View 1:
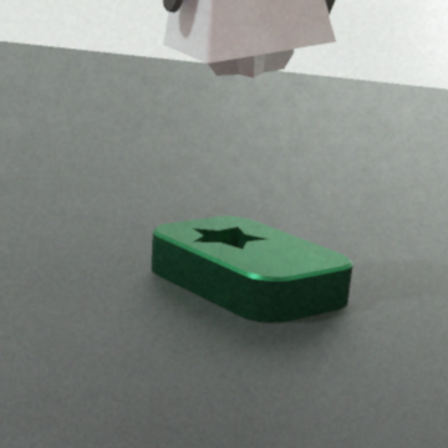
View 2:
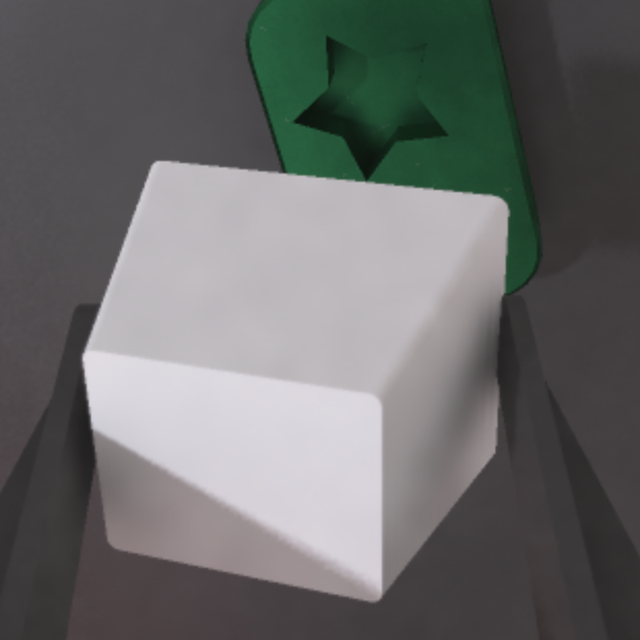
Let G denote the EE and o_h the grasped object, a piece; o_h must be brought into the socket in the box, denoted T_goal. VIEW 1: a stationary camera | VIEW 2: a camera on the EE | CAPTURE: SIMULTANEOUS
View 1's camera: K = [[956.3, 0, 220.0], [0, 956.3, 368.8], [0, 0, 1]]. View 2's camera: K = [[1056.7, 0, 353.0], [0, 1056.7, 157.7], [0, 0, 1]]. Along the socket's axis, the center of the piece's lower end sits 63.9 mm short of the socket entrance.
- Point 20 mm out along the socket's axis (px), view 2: [362, 139]
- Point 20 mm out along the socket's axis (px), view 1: [230, 186]
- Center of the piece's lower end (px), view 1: [249, 70]
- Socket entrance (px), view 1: [226, 236]
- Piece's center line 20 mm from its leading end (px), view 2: [302, 353]
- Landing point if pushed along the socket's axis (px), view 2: [377, 132]
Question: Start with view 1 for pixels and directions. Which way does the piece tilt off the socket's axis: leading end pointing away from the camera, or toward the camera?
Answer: Away
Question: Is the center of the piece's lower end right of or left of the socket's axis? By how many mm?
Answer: Right, 4 mm
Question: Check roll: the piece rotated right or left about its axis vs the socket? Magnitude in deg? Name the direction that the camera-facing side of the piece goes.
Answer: Left, 15 deg
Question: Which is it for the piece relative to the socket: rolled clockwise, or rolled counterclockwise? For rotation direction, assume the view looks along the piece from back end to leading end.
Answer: Clockwise
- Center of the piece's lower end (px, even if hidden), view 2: [343, 279]
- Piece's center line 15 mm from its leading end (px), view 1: [246, 27]
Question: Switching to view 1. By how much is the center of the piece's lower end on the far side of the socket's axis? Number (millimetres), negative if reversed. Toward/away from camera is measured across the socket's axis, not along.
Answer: -5
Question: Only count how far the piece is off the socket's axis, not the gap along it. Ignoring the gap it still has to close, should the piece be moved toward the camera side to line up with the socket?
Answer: No
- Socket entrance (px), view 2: [371, 104]
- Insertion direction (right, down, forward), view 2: [0.10, -0.37, 0.92]
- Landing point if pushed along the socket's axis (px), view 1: [235, 240]
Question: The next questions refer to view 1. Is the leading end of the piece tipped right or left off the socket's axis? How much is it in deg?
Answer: Right, 8 deg
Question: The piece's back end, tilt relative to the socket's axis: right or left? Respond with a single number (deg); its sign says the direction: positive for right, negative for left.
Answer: -8
